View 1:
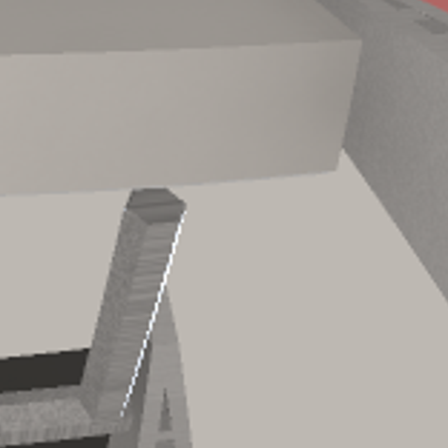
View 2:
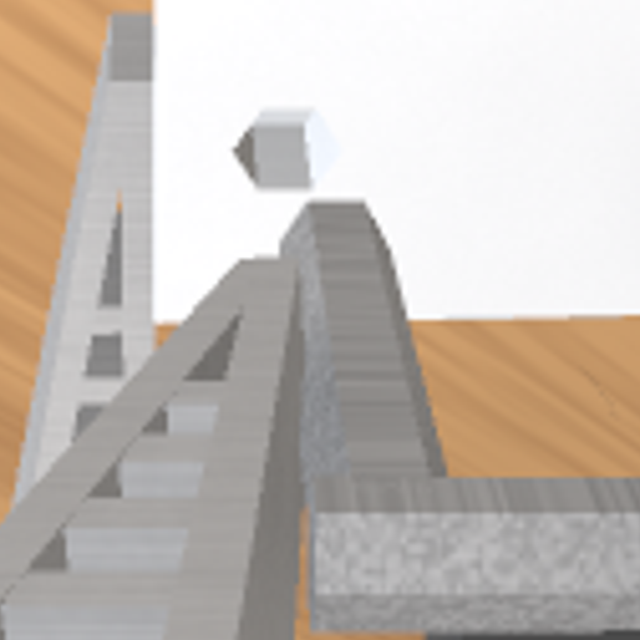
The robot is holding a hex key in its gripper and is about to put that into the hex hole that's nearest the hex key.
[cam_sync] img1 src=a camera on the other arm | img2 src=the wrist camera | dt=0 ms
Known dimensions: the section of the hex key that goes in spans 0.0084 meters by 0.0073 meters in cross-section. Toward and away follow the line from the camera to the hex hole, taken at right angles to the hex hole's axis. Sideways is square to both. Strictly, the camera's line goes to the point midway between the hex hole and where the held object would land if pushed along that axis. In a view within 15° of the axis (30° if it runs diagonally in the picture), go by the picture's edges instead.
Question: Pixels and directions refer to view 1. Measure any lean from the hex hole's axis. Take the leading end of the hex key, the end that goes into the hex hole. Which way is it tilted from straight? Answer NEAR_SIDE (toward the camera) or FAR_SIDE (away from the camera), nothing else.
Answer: NEAR_SIDE
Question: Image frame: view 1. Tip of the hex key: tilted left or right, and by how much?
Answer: Right by 4°
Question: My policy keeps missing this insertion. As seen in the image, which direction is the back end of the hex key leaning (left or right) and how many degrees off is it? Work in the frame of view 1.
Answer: Left, 4 degrees
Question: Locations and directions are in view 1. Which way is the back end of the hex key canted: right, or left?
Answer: It's canted left.
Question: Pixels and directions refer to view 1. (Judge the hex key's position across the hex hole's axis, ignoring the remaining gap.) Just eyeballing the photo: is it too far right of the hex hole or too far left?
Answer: It's too far left.
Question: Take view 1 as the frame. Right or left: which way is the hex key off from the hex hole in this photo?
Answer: It's off to the left.
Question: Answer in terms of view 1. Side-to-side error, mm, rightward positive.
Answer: -3 mm
